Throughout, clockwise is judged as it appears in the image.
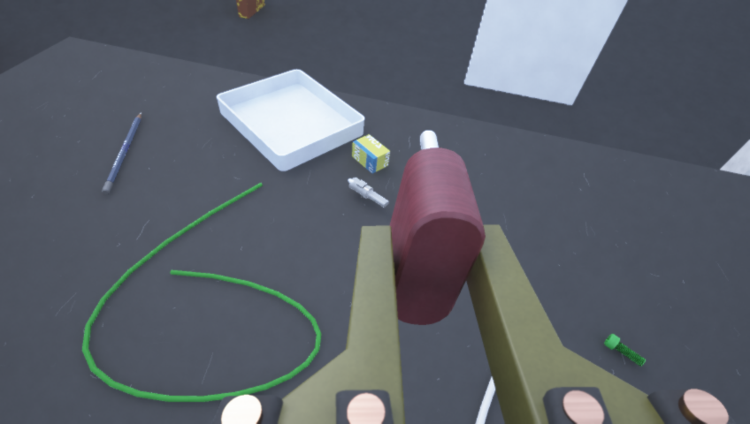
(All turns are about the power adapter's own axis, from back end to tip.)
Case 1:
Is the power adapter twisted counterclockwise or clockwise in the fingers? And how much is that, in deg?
10° clockwise
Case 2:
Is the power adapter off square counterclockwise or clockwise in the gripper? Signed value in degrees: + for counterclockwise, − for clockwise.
-10
